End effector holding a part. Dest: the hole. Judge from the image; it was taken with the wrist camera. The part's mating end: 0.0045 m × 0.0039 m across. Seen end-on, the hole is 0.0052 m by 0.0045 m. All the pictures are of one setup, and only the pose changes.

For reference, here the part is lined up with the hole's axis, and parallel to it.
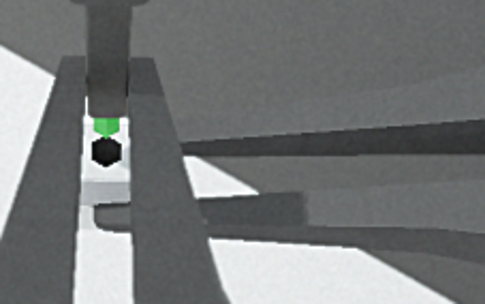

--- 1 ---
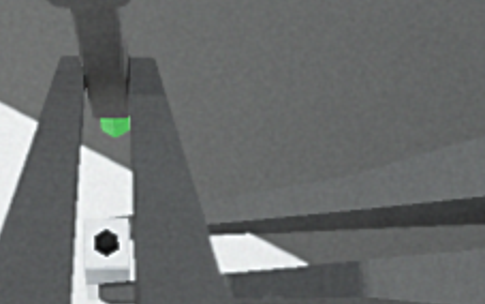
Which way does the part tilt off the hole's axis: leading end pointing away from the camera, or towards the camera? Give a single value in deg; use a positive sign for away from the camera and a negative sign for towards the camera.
0
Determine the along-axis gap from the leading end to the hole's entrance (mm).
50.6 mm

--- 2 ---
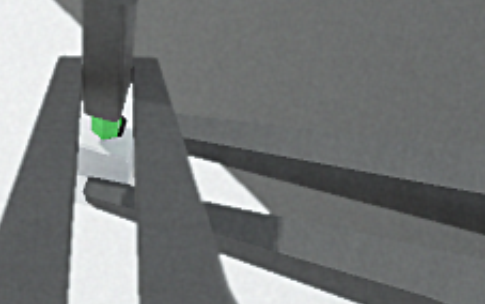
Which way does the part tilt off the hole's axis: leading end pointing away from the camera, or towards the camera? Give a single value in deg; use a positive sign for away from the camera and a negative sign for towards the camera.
0
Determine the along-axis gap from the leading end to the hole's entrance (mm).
2.9 mm

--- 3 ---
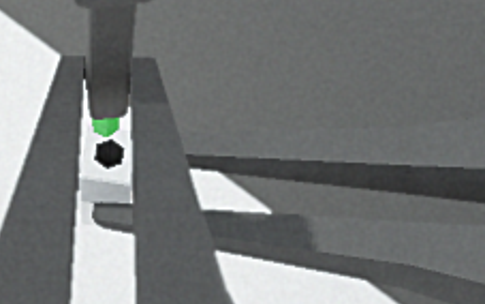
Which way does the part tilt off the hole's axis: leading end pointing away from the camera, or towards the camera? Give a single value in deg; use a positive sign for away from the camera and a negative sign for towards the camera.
0
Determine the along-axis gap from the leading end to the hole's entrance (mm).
20.5 mm

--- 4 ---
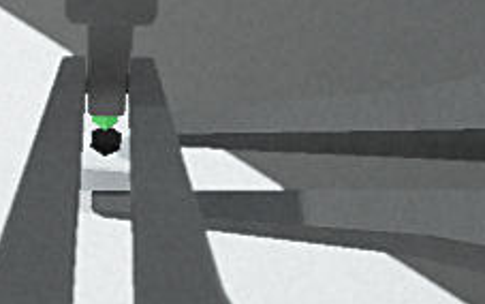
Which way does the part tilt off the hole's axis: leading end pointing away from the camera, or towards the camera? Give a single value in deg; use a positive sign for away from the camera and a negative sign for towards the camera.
3
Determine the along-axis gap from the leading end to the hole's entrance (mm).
10.1 mm

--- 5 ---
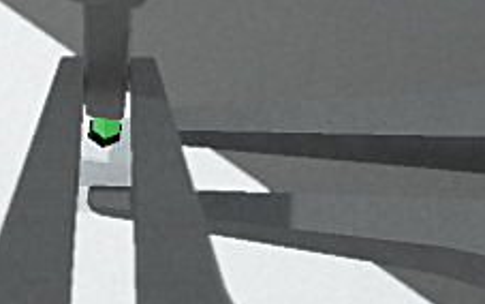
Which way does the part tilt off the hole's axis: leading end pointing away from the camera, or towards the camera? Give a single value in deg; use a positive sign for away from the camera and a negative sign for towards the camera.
0
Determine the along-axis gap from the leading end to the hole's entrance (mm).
2.2 mm

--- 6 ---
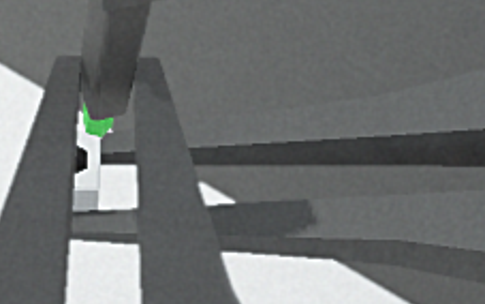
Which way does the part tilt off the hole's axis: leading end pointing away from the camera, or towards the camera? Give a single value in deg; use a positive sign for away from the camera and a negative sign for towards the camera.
0
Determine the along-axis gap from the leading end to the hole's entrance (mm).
9.3 mm

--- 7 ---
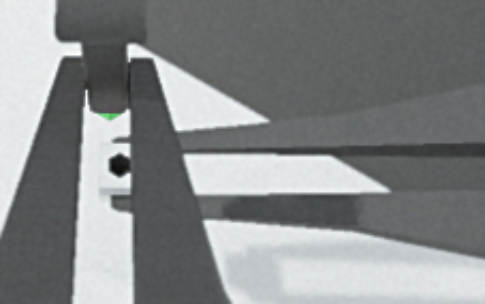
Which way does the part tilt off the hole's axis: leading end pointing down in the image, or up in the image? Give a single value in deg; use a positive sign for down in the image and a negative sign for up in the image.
3
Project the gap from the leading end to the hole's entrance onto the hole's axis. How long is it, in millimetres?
Hard to tell when looking along the axis: about 50 to 72 mm. A side view would settle it.
